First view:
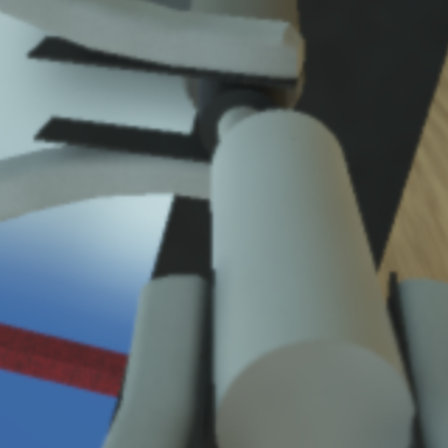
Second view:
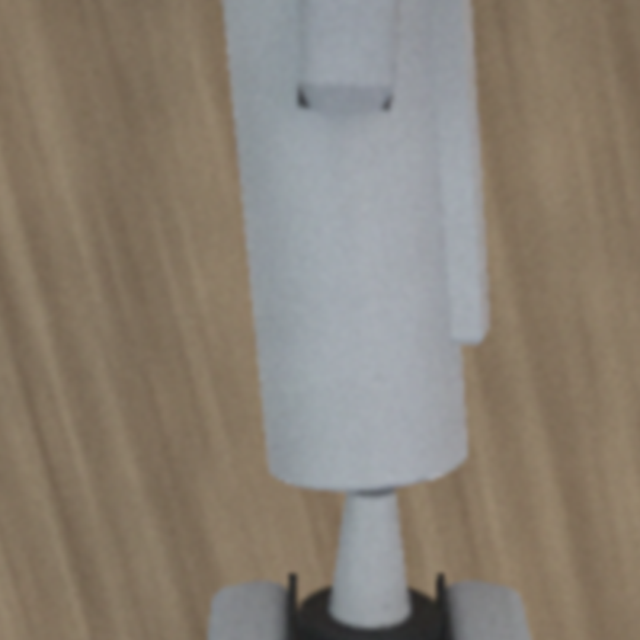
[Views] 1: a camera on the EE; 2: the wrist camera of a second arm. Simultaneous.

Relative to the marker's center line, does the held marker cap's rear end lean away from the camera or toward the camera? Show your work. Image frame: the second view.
Leading end at (368, 461)
20 mm back along its center line: (349, 228)
If it were straight, that would be at (370, 228)
The difference has a component of 1.1 px away from the camera
At about 1.63 px/mm, that's 1.1 / 1.63 = 0.7 mm
Its rear end leans asin(0.7 / 20) = 2° that way, so its leading end points toward the camera
=> away
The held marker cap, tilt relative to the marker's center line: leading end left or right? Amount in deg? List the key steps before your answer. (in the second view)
Leading end at (368, 461)
20 mm back along its center line: (349, 228)
If it were straight, that would be at (370, 228)
The difference has a component of 21.4 px left
At about 12.15 px/mm, that's 21.4 / 12.15 = 1.8 mm
Its rear end leans asin(1.8 / 20) = 5° that way, so its leading end points right
=> right, 5°
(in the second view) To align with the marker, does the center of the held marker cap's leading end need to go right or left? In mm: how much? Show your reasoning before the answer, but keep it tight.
Leading end at (368, 461), marker at (370, 489)
Gap along the axis ≈ 0.9 mm
Pushed straight on, it lands at (367, 471)
Its miss has a component of 3.1 px left
Scale that way ≈ 11.88 px/mm
Offset = 3.1 / 11.88 = 0.3 mm
=> right, 0.3 mm
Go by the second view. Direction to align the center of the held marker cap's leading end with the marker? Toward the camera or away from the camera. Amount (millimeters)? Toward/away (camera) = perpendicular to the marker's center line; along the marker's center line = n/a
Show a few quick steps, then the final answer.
The second view: leading end at (368, 461), marker at (370, 489)
The first view: leading end at (278, 170), marker at (242, 167)
Let g be the gap along the axis, d the offset away from the second view's camera, and s the offset to the right in the second view
s ≈ -0.3 mm
In the second view it looks 2.4 mm out along the axis: 0.94 g + 0.33 d = 2.4
In the first view it looks 4.6 mm across the axis (right is positive): 1.0 d - 0.04 s = 4.6
Solving: g = 0.9 mm, d = 4.6 mm
=> toward, 4.6 mm
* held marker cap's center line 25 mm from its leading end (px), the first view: (292, 268)
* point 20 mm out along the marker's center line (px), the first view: (241, 255)
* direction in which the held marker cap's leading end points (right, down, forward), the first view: [-0.06, -0.34, 0.94]
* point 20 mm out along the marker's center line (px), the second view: (373, 248)
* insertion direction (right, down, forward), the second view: [0.00, 0.97, 0.24]
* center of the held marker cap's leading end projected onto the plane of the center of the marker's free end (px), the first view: (277, 167)
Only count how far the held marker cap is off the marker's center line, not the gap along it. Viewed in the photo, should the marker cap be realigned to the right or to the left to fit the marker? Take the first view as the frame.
Left
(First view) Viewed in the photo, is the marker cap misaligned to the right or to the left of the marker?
Right
